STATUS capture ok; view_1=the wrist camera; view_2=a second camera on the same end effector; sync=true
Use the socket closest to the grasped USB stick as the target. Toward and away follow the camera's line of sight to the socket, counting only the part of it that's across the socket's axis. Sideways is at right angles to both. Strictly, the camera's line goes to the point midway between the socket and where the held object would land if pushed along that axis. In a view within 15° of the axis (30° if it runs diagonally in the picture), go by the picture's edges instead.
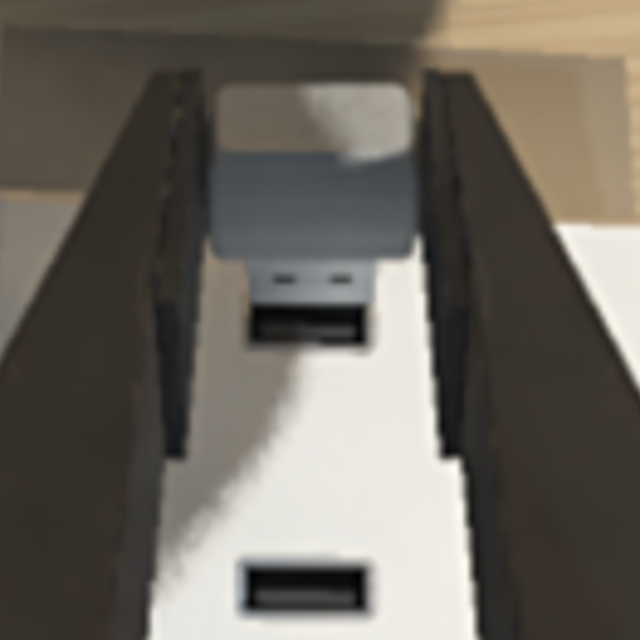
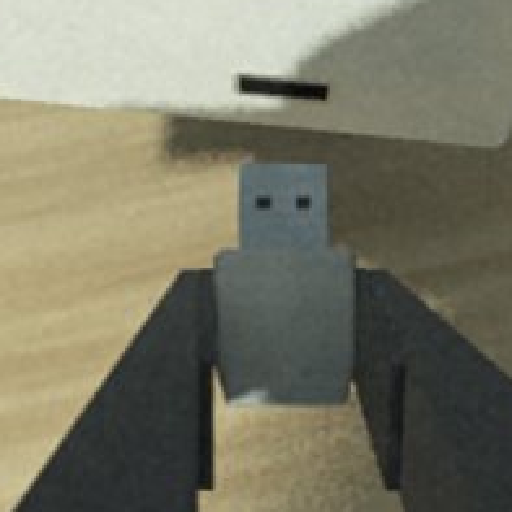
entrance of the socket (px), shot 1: (308, 322)
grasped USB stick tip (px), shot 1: (312, 282)
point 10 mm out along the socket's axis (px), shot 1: (319, 296)
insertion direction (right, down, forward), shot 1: [-0.11, 0.35, 0.93]
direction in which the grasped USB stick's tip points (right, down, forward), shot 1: [0.00, 0.48, 0.88]
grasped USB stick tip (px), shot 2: (282, 166)
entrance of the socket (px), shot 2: (283, 88)
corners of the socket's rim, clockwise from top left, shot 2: (239, 75), (330, 84), (326, 101), (238, 92)
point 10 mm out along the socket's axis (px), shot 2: (277, 154)
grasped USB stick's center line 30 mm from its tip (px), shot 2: (285, 390)
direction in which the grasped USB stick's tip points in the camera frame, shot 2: [0.00, -0.97, 0.23]
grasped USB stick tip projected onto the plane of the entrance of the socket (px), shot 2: (289, 92)
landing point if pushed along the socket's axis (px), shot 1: (300, 312)

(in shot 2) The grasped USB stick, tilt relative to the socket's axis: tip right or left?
left

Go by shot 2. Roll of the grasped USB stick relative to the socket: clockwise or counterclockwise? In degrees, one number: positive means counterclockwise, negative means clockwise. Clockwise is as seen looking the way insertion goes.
0

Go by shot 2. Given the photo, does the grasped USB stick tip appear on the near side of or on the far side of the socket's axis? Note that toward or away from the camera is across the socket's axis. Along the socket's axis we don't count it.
far side

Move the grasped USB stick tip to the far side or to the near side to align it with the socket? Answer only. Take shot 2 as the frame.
near side

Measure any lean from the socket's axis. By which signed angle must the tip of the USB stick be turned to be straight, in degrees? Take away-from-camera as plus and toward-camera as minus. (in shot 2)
+8°

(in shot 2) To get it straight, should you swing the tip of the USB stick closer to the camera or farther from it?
farther

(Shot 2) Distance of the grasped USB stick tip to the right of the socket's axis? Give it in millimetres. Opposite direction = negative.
0.8
